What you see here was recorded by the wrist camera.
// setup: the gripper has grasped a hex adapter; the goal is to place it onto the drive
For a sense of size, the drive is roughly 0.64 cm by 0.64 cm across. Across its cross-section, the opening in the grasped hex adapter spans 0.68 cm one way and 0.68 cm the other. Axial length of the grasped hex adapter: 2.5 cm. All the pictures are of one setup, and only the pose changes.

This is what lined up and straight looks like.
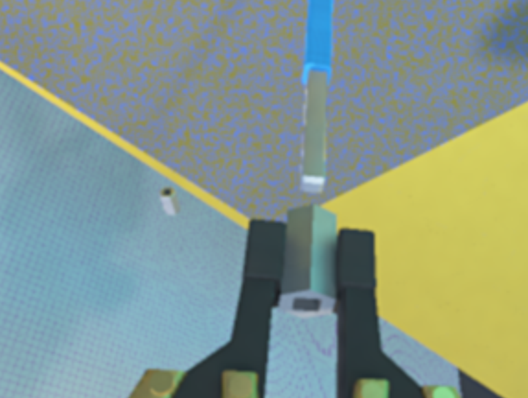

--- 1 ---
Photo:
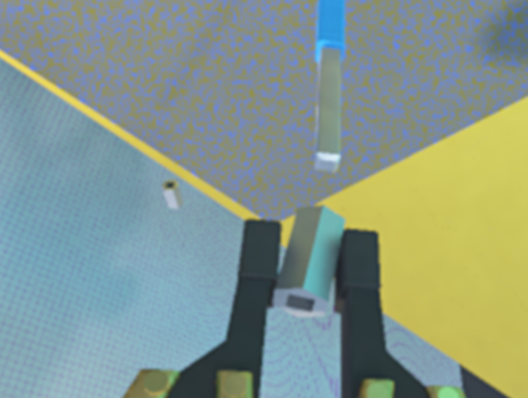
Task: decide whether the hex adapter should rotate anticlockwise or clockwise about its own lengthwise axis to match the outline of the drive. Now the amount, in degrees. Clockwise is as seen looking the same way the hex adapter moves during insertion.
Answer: 0.0°
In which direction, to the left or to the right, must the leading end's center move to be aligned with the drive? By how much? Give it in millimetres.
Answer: 1.5 mm right
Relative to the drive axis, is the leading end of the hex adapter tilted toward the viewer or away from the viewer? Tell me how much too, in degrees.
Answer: 1.2° away
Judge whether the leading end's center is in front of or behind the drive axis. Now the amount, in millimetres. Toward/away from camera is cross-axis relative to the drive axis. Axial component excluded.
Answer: 8.5 mm behind

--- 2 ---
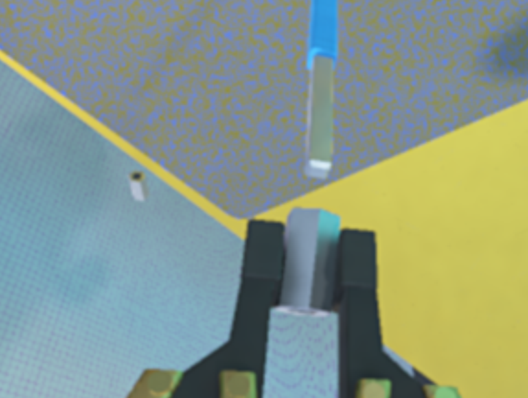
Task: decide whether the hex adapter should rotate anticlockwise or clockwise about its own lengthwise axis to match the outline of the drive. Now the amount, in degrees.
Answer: 2.1° anticlockwise
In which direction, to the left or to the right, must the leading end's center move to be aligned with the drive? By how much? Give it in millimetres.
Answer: 0.6 mm right
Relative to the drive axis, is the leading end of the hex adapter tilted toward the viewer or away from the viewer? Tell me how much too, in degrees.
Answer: 18.9° toward
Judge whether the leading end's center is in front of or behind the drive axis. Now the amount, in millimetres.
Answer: 1.9 mm behind

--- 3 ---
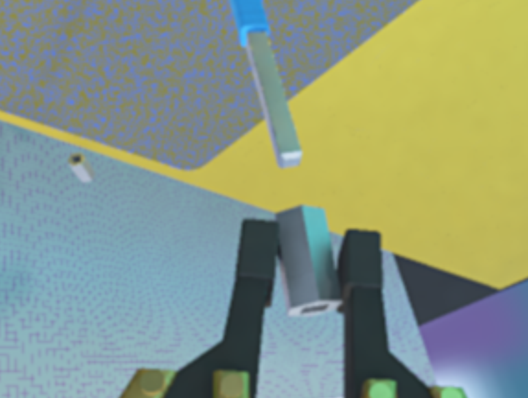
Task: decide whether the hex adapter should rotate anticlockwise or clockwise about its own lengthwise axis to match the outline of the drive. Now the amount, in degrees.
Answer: 0.0°
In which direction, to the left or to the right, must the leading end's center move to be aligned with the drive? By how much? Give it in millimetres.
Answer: 2.0 mm right
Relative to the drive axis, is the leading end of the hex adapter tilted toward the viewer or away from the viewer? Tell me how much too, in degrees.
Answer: 3.4° toward
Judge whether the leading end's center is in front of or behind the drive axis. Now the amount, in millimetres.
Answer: 0.8 mm in front

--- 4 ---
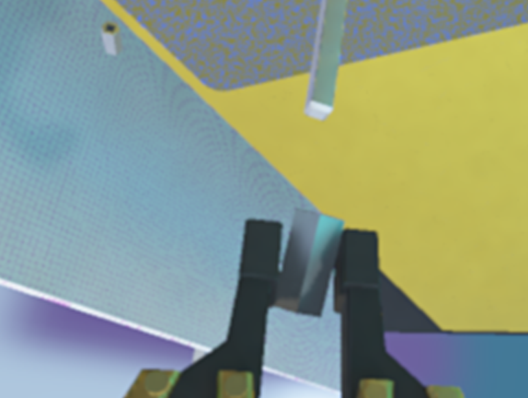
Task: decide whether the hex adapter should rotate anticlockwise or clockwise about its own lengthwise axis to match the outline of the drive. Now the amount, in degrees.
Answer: 15.0° clockwise
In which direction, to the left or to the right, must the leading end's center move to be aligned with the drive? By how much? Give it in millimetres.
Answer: 4.2 mm left
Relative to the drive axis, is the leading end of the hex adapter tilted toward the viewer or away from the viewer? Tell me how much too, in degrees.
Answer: 18.9° toward
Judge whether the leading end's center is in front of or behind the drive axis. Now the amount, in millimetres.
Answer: 3.6 mm behind

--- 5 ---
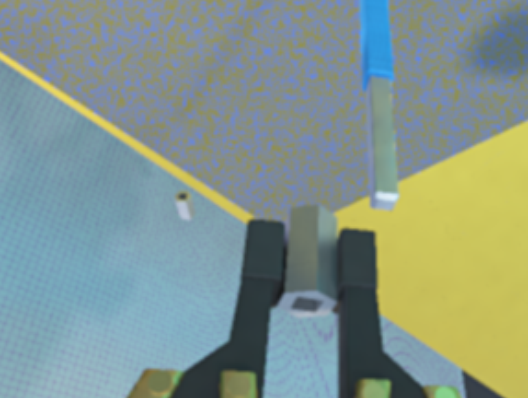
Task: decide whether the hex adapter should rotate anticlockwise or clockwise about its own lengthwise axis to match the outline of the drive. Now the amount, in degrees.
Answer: 9.9° anticlockwise
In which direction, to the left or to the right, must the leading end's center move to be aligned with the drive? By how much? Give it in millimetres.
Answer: 19.4 mm right
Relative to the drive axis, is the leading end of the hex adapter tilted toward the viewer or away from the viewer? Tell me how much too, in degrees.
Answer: 0.0°
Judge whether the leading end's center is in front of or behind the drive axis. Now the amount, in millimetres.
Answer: 6.2 mm behind

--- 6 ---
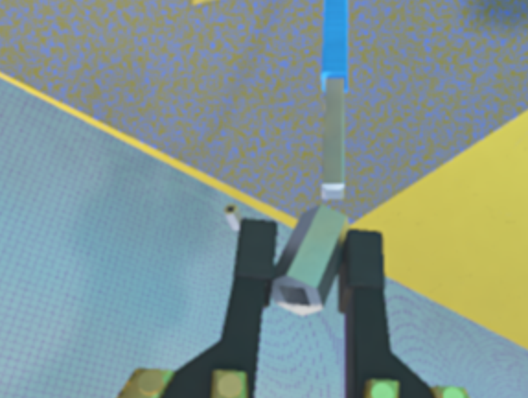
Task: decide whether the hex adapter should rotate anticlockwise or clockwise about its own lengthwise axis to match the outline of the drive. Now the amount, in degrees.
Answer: 12.0° clockwise
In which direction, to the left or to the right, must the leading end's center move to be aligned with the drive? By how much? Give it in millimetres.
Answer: 1.5 mm right
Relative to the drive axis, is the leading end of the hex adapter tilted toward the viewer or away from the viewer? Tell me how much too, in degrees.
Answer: 9.2° away
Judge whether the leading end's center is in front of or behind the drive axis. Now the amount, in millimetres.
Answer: 0.6 mm in front

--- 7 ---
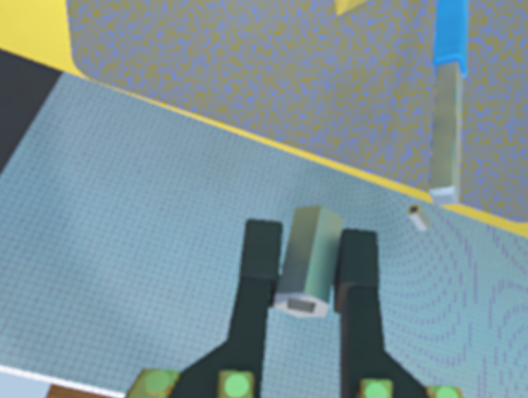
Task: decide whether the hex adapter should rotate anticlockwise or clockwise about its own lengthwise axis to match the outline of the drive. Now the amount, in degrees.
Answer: 31.9° anticlockwise
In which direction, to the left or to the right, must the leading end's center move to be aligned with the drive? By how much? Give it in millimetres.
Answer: 31.1 mm right
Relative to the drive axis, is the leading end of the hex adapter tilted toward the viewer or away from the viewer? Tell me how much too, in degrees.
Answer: 0.0°
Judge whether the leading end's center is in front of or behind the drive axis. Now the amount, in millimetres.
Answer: 13.4 mm behind
